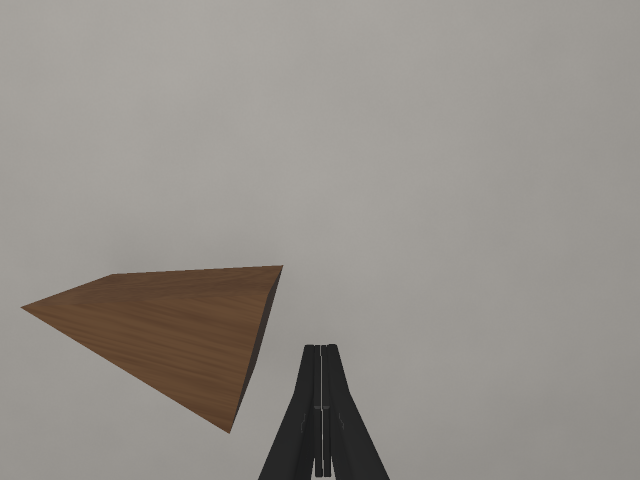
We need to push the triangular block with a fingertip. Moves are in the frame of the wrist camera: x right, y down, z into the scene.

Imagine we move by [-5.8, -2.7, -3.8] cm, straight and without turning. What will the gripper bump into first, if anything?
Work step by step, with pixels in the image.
Path of the gripper's tip: [321, 370] to [103, 337]
Height above the table: 1.0 cm to 4.4 cm
After 1.8 cm, a finger hits the triangular block at [247, 368].
Answer: The triangular block

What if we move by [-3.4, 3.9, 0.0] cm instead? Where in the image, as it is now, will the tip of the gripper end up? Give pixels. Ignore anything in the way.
[236, 468]

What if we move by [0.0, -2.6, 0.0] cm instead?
[321, 306]

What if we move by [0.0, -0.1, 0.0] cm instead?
[321, 367]

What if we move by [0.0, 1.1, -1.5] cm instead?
[321, 423]

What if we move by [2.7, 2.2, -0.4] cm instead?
[390, 432]
